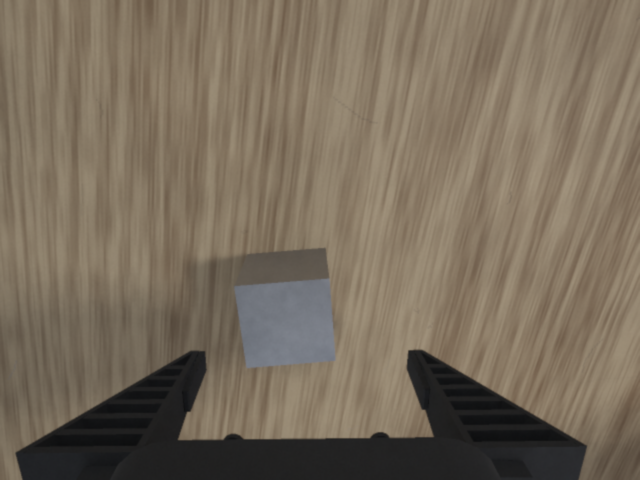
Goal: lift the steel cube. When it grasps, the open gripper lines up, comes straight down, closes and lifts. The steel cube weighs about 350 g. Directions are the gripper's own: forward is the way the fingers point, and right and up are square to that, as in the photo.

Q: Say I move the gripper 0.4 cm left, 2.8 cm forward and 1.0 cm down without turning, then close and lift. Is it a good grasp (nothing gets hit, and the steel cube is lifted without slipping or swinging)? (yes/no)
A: no

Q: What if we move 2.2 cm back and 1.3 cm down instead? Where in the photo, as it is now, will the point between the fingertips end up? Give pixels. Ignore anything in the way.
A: (307, 431)

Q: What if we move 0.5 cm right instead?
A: (321, 359)

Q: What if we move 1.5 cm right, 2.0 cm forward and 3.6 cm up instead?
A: (343, 253)

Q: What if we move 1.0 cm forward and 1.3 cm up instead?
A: (307, 315)

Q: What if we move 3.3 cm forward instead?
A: (307, 318)
